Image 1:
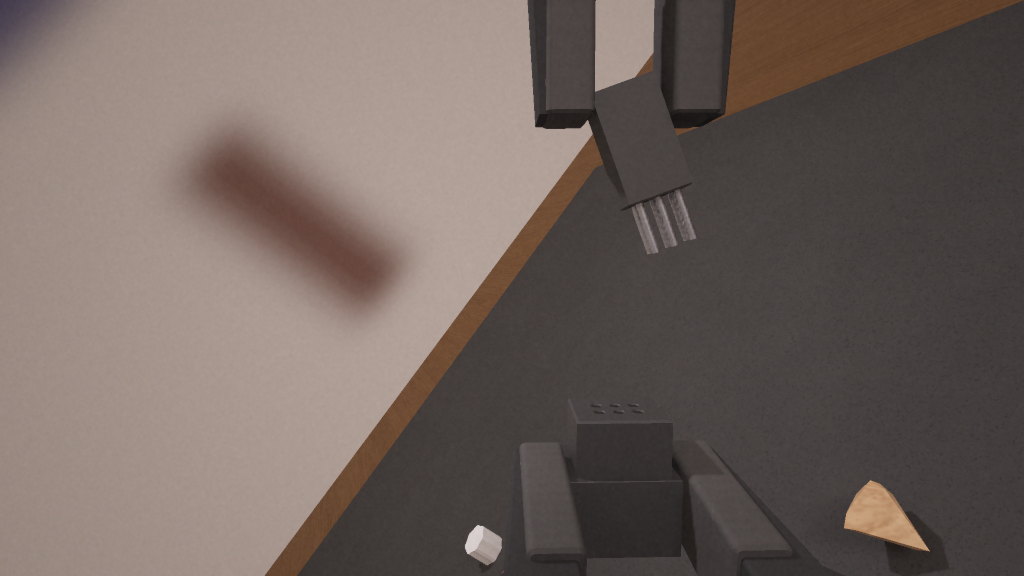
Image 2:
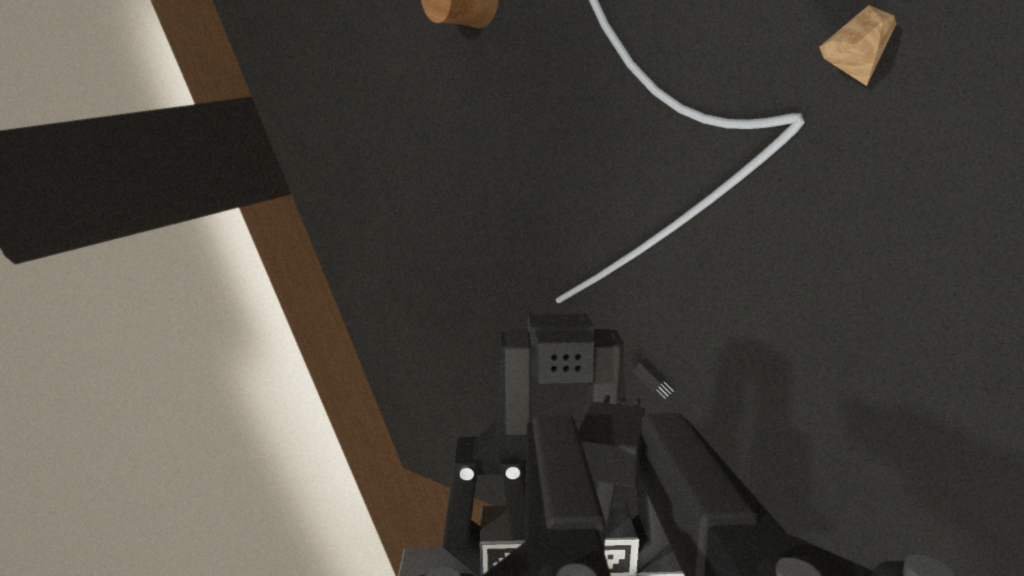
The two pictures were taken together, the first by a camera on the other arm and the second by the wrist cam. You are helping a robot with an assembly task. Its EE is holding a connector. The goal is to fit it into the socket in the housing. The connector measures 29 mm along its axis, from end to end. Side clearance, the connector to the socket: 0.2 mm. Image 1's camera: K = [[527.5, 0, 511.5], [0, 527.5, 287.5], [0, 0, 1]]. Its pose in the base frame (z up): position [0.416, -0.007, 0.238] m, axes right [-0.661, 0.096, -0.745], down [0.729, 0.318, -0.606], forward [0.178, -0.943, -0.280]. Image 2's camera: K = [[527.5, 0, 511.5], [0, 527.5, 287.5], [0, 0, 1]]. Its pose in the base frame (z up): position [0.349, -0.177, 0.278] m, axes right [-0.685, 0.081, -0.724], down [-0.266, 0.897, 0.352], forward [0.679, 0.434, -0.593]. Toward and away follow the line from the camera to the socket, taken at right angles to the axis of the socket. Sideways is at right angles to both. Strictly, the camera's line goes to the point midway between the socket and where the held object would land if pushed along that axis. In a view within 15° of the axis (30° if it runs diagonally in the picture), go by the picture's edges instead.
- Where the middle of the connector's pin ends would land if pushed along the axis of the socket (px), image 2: (598, 361)
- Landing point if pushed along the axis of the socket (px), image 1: (667, 407)
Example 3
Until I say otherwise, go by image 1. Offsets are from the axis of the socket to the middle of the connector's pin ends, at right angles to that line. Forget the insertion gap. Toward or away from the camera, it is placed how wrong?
Too far away from the camera
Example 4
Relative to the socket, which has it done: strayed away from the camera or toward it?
away
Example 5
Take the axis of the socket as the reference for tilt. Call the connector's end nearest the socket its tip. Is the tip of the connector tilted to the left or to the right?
The tip is tilted to the right.
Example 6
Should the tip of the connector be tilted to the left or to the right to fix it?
The tip should be tilted to the left.
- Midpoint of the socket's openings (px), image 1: (616, 408)
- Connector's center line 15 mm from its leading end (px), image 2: (614, 432)
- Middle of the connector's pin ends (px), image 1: (672, 246)
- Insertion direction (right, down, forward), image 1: [0.01, 0.99, 0.11]
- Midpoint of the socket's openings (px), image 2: (566, 363)
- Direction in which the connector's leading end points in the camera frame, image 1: [0.34, 0.94, 0.03]
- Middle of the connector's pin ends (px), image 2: (622, 406)
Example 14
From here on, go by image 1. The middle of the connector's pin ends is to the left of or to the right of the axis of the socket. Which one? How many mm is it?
9 mm right
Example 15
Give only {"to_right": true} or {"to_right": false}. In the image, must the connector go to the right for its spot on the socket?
{"to_right": false}
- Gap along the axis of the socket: 30 mm
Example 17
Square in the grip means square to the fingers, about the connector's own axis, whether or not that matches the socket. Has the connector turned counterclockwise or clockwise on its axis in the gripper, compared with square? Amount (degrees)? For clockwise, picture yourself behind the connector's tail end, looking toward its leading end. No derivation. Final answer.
1 deg clockwise
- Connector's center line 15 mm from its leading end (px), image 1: (644, 166)
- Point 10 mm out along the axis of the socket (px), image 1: (617, 355)
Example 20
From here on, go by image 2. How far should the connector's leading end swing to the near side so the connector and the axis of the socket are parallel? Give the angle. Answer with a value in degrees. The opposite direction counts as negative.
12
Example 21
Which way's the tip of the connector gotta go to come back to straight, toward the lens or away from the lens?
Toward
